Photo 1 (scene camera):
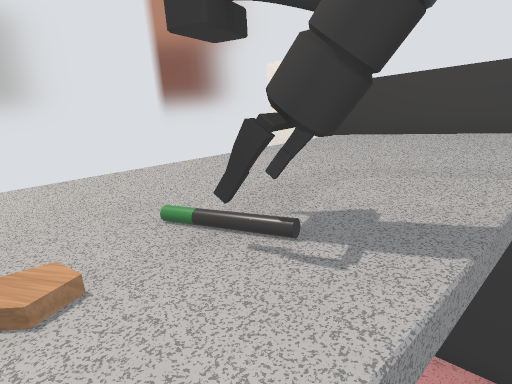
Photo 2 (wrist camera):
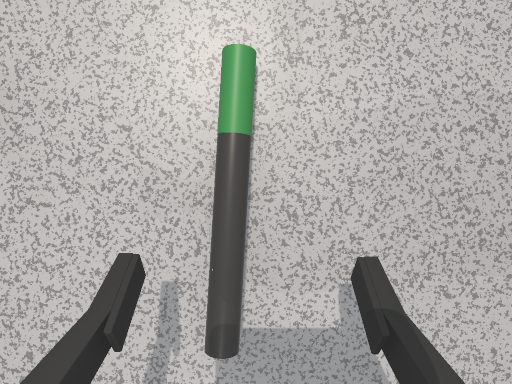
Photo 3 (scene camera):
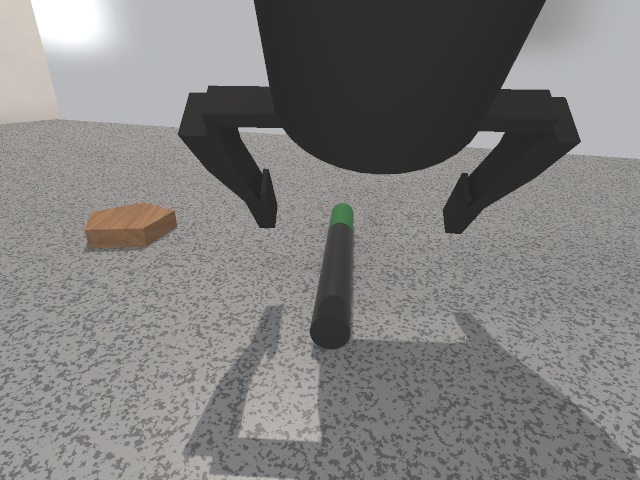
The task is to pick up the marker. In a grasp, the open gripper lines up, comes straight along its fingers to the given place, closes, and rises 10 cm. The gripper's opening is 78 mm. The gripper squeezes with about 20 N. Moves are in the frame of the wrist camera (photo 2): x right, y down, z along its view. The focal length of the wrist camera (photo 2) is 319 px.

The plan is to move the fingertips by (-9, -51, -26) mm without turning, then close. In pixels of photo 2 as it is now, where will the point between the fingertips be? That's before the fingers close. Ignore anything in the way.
(215, 110)

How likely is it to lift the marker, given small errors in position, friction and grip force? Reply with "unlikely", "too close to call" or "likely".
unlikely

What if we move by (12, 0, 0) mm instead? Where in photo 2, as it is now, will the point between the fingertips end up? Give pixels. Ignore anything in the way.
(282, 265)

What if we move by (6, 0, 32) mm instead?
(263, 250)

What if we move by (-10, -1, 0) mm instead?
(222, 263)
